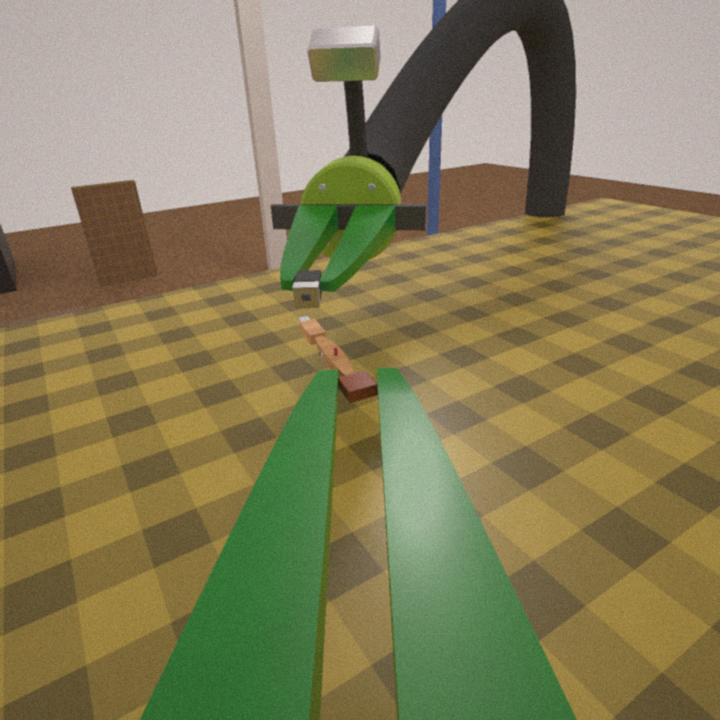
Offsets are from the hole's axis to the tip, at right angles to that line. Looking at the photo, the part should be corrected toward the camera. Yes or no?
No
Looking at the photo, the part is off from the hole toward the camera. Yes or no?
Yes
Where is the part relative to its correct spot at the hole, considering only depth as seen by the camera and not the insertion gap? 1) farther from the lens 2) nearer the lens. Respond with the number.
2
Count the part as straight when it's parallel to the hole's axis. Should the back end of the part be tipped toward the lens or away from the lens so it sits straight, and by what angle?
Away from the lens, 6°
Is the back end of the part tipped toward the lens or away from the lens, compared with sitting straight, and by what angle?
Toward the lens, 6°
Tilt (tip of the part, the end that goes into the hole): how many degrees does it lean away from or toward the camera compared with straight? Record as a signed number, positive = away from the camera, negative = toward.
6°
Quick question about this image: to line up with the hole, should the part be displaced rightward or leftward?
It should be displaced leftward.
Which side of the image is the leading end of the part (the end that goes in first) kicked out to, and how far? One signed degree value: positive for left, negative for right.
23°
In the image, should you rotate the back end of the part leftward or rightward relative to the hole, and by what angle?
Leftward, 23°
